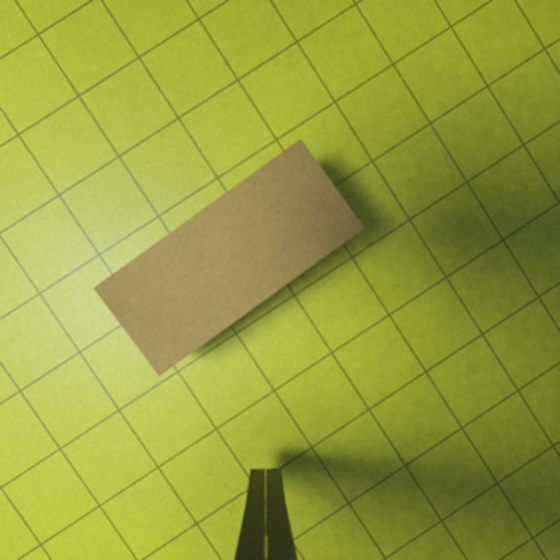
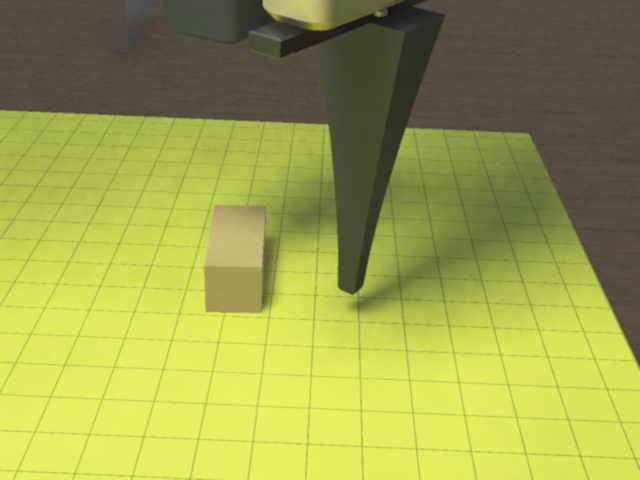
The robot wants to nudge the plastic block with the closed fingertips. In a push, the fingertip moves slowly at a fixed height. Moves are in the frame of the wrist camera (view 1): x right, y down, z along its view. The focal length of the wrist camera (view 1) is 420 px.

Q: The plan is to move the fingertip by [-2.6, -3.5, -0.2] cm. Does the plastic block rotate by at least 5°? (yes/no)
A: yes

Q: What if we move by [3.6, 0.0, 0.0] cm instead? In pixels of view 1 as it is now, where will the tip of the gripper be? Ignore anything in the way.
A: [414, 481]

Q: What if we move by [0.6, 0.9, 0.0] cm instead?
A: [290, 519]

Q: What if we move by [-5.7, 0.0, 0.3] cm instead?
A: [36, 475]
